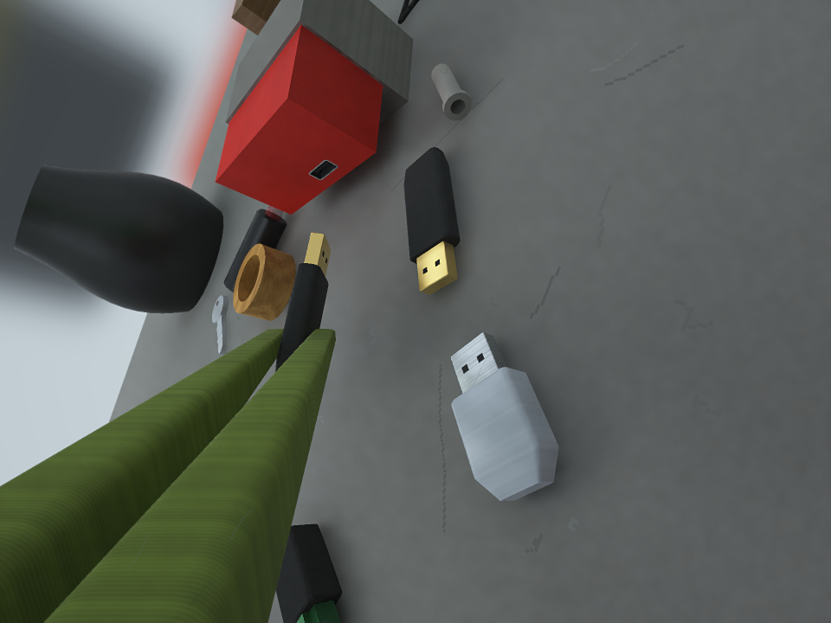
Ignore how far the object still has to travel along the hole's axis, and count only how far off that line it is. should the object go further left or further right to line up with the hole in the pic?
further left

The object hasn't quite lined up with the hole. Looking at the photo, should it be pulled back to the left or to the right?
It should be pulled back to the left.

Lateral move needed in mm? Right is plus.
-3 mm

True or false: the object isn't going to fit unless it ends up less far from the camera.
False

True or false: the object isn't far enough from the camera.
True

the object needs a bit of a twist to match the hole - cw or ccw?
cw

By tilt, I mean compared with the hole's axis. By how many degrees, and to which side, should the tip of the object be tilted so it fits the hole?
4° to the left

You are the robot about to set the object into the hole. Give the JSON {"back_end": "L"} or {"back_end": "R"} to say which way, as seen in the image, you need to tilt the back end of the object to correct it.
{"back_end": "R"}
